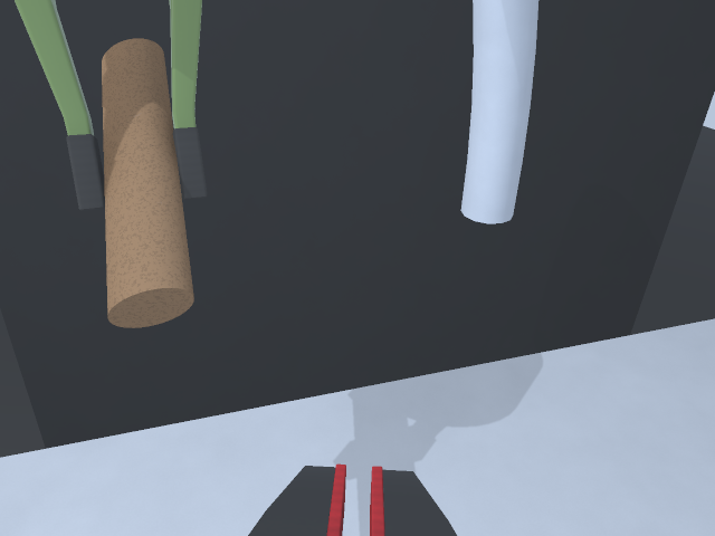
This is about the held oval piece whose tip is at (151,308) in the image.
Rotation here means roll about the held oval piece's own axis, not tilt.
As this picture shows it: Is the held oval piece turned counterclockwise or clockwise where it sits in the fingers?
counterclockwise
